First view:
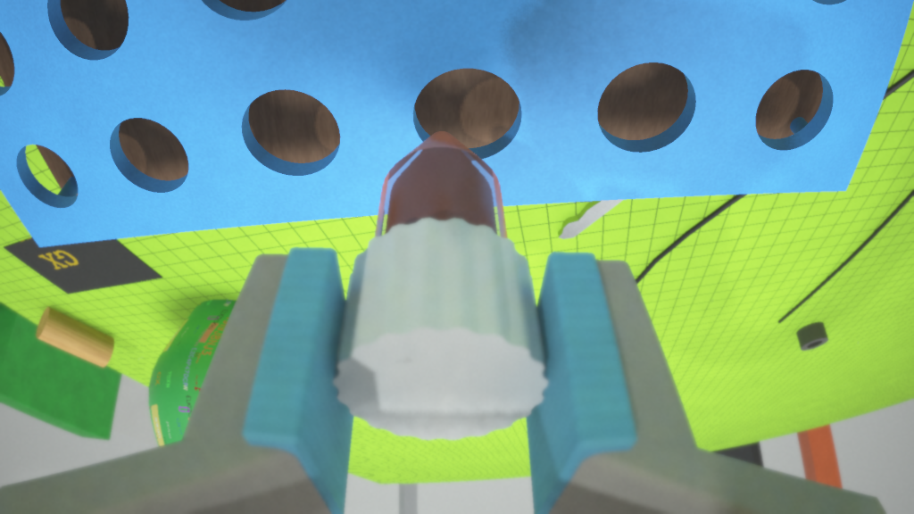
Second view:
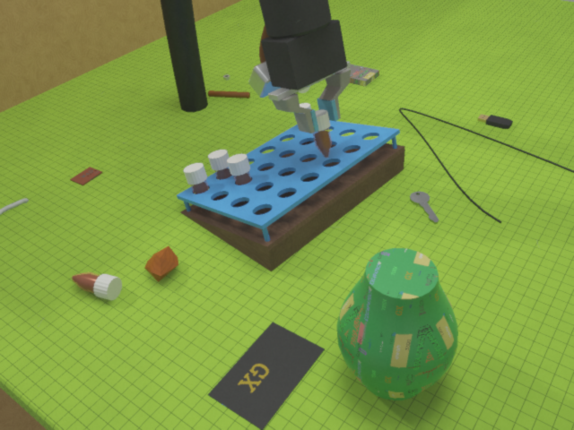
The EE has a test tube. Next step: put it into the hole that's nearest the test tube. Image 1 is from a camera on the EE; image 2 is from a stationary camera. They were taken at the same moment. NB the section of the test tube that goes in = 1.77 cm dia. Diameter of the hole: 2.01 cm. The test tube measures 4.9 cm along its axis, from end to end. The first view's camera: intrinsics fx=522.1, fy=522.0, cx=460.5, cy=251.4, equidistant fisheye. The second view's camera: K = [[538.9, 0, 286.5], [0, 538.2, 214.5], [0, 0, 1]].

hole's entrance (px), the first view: (467, 117)
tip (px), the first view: (441, 142)
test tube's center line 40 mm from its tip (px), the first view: (440, 327)
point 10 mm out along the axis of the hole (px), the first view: (468, 147)
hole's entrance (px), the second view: (331, 162)
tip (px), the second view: (326, 157)
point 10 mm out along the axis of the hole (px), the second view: (329, 154)
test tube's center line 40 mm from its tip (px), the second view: (318, 121)
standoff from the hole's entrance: 8.7 mm
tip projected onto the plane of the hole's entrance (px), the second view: (328, 164)
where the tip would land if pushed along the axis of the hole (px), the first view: (442, 116)

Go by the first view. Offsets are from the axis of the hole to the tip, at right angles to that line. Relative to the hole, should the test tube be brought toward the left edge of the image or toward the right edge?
It should be brought toward the right edge.

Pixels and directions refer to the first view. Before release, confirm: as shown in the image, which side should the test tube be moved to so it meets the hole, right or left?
Right

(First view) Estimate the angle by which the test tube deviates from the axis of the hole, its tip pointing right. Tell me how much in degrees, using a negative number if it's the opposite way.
-1

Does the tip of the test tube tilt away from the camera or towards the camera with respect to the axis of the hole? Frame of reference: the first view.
away
